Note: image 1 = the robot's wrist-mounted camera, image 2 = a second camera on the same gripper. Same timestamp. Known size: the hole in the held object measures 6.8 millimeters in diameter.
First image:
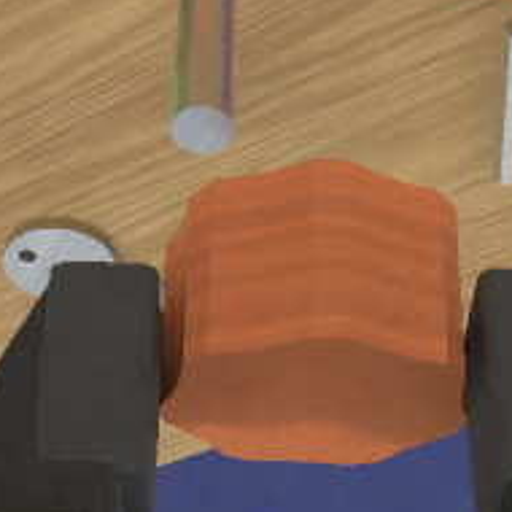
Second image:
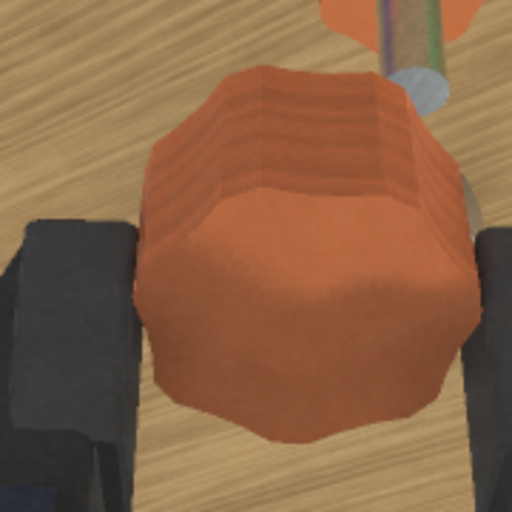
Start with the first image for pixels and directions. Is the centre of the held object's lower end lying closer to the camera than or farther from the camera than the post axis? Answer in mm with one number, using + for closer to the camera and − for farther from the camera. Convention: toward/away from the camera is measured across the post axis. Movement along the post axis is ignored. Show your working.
The first image: leading end at [314, 241], post at [202, 130]
The second image: leading end at [300, 194], post at [414, 92]
Let g be the gap along the axis, d the offset away from the first image's camera, and s the offset to the right in the first image
s ≈ 10.9 mm
In the first image it looks 9.9 mm out along the axis: 0.69 g + 0.72 d - 0.04 s = 9.9
In the second image it looks 8.0 mm out along the axis: 0.7 g - 0.71 d - 0.11 s = 8.0
Solving: g = 14.0 mm, d = 0.9 mm
=> -0.9
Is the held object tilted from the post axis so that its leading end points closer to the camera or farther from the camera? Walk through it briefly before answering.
If it were straight, the held object would be seen about 48° from end-on
It's seen about 59° from end-on
Its tail end leans 59 - 48 = 11° farther from the camera, so its leading end points closer to the camera
=> closer
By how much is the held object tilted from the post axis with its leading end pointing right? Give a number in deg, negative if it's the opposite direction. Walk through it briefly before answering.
Leading end at [314, 241]
10 mm back along its center line: [315, 336]
If it were straight, that would be at [317, 324]
The difference has a component of 1.2 px left
At about 11.03 px/mm, that's 1.2 / 11.03 = 0.1 mm
Its tail end leans asin(0.1 / 10) = 1° that way, so its leading end points right
=> +1
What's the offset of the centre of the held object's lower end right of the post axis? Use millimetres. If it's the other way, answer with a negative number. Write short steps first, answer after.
Leading end at [314, 241], post at [202, 130]
Gap along the axis ≈ 14.0 mm
Pushed straight on, it lands at [311, 136]
Its miss has a component of 108.9 px right
Scale that way ≈ 9.99 px/mm
Offset = 108.9 / 9.99 = 10.9 mm
=> +10.9
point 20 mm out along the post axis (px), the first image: [197, 284]
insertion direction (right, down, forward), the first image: [0.01, -0.81, 0.59]
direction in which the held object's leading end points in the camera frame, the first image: [0.02, -0.91, 0.42]
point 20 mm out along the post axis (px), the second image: [426, 254]
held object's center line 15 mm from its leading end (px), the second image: [304, 305]
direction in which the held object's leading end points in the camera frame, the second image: [0.01, -0.68, 0.74]
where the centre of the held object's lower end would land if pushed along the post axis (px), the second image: [300, 84]
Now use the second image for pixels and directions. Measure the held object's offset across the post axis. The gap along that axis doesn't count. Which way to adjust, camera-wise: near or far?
Far.
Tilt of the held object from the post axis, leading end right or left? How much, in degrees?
left, 2°
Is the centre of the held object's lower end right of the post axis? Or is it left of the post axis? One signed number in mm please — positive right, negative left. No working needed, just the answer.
-10.8
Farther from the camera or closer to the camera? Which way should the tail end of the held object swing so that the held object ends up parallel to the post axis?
farther
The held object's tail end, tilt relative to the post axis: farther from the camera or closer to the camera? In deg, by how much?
closer, 11°
